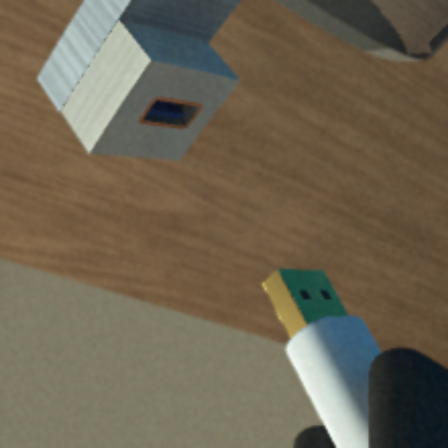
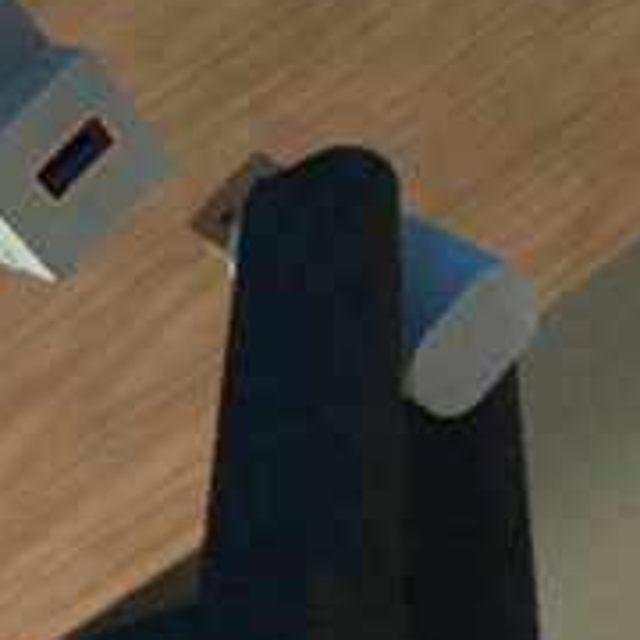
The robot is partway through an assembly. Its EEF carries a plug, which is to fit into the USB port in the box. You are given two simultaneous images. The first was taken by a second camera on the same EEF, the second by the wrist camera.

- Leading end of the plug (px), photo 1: (293, 276)
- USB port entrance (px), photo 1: (171, 113)
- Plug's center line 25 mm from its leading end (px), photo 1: (359, 398)
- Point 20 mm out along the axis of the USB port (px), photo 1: (223, 181)
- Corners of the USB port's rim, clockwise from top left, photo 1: (155, 99), (200, 106), (185, 126), (141, 120)
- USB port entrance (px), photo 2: (75, 157)
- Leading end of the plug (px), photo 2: (230, 199)
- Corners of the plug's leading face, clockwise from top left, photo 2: (254, 148), (276, 173), (206, 249), (183, 224)
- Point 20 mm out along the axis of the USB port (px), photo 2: (139, 172)
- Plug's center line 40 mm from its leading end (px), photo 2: (436, 318)
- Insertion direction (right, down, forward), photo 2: [-0.60, -0.07, 0.80]
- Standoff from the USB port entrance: 44.1 mm
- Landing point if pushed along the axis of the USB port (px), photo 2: (70, 162)
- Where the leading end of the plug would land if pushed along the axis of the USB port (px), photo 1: (168, 112)
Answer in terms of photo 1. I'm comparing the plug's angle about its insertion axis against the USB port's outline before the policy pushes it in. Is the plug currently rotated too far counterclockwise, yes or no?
Yes.
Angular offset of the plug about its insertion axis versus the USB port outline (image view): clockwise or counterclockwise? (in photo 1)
counterclockwise
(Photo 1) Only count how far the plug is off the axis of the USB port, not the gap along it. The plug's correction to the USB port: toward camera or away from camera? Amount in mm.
Away from camera, 0.9 mm.
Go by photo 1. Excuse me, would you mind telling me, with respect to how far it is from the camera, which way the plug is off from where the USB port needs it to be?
Too near the camera
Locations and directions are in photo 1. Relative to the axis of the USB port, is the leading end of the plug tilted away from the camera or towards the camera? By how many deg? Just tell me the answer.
Away, 5 degrees
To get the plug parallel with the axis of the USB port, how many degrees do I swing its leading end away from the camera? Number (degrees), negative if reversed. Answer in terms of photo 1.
-5
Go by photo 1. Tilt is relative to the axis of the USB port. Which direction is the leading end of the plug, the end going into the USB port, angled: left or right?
right
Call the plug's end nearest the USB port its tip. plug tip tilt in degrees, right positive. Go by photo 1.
8
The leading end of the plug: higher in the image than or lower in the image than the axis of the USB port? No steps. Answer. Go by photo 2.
Lower
